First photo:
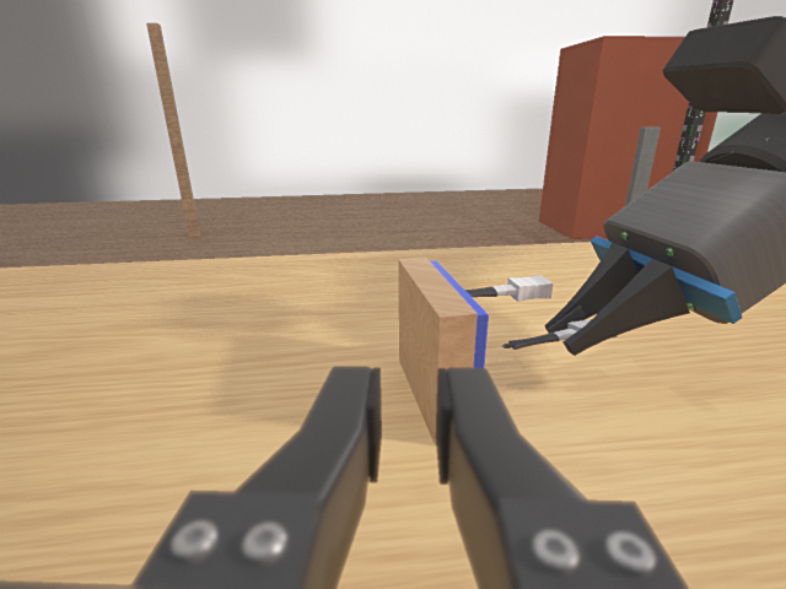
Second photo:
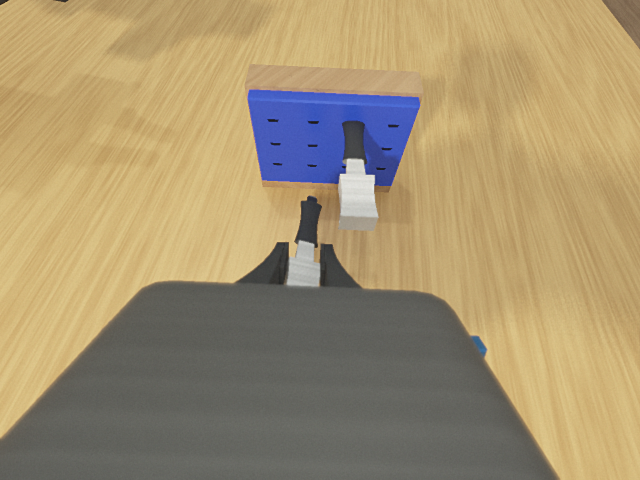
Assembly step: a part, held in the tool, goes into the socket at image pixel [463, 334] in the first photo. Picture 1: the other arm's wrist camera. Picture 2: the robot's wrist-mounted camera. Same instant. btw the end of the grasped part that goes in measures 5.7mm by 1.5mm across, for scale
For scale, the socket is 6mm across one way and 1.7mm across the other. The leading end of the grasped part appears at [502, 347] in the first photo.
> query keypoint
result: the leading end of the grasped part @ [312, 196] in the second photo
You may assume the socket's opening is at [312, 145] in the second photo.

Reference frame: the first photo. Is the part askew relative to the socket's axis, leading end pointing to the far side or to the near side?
Far side
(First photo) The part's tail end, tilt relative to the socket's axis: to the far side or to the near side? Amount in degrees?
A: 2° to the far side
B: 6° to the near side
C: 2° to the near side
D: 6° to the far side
B
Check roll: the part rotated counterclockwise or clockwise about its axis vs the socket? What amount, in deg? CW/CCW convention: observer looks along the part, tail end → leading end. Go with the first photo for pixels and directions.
Clockwise, 15°
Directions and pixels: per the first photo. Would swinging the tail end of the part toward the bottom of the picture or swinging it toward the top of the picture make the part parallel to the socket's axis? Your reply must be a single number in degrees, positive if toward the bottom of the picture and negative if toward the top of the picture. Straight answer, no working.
4
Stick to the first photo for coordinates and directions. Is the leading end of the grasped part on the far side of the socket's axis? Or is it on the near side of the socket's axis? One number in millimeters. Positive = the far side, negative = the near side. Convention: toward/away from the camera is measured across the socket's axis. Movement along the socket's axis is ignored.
7
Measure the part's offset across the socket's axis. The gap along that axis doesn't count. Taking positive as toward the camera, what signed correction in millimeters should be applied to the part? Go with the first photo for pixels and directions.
+7 mm
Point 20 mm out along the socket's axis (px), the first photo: [496, 330]
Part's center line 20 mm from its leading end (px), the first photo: [535, 340]
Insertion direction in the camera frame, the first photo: [-0.98, 0.09, -0.19]
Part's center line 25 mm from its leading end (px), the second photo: [307, 233]
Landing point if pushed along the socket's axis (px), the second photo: [314, 161]
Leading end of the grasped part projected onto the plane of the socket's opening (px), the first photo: [461, 352]
